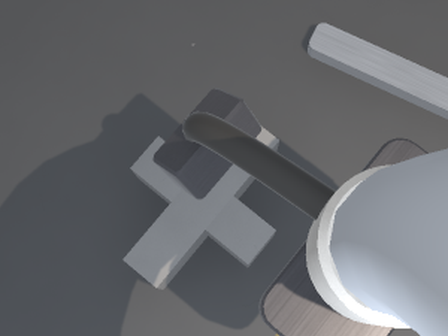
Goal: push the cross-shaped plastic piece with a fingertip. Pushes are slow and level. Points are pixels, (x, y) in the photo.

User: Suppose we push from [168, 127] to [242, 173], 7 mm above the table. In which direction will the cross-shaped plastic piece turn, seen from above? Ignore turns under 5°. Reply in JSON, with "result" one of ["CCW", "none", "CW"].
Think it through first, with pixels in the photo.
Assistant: In the photo, it goes mostly right.
The center of mass is at [204, 203].
The push's line passes above the center of mass.
Pushing right, above the center of mass, turns it clockwise.
Answer: {"result": "CW"}
